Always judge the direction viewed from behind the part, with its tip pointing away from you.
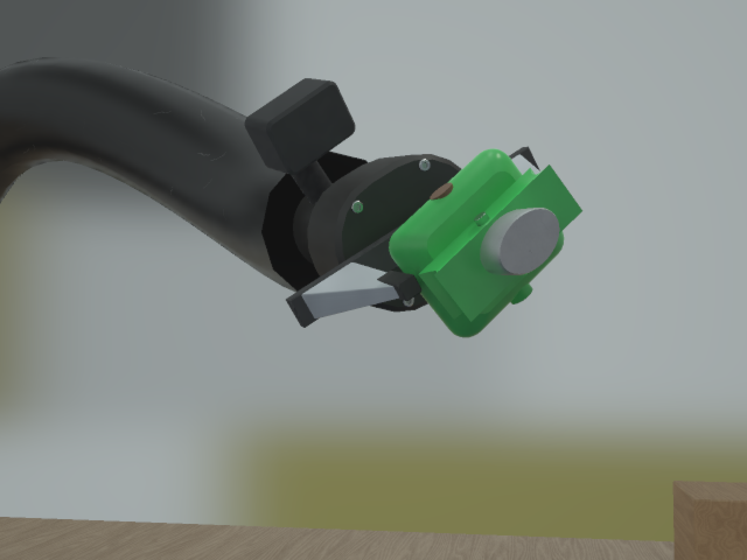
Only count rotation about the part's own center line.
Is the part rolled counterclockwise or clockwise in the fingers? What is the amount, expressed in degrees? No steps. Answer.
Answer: 10° clockwise
